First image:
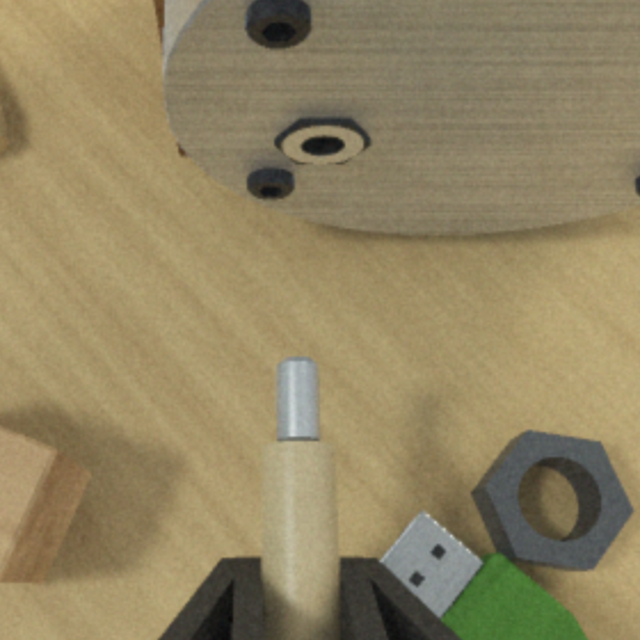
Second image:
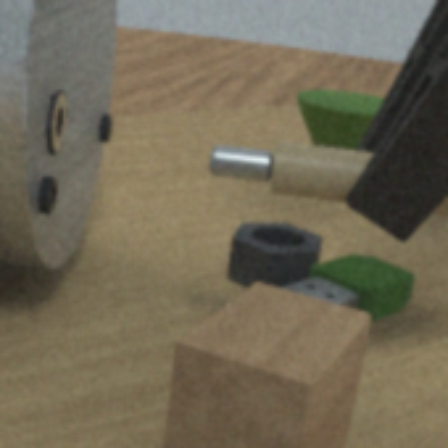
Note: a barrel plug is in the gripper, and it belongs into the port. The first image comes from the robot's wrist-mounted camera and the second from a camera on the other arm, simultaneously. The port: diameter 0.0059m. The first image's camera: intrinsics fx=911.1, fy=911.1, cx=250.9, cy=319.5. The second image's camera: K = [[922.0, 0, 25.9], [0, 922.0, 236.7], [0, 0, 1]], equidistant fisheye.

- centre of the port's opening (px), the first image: (322, 145)
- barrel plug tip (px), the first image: (297, 360)
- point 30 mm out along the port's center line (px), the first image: (328, 366)
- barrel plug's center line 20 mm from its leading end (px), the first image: (299, 521)
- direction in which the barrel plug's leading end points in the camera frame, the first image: [0.00, -0.96, 0.28]
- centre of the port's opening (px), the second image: (59, 122)
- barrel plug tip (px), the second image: (210, 160)
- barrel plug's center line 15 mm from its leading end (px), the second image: (295, 170)
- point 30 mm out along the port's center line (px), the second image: (222, 139)
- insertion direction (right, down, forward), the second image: [-0.96, -0.12, 0.24]
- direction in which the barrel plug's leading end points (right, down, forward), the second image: [-0.96, -0.12, 0.24]
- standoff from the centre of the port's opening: 28.4 mm
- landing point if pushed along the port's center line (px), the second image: (54, 143)
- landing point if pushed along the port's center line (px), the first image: (294, 156)
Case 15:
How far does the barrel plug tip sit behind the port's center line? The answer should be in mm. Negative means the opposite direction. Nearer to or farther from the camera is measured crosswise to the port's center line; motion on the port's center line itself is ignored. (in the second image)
-2.8
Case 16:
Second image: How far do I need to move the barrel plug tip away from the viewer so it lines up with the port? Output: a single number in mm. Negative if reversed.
+2.8
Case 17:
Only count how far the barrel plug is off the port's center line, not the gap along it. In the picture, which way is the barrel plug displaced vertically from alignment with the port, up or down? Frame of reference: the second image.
Down
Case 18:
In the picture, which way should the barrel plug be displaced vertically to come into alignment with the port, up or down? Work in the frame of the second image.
Up
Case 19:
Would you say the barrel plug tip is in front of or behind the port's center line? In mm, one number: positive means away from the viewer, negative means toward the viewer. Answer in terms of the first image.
+2.9
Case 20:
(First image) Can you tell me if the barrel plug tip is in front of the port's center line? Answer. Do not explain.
no
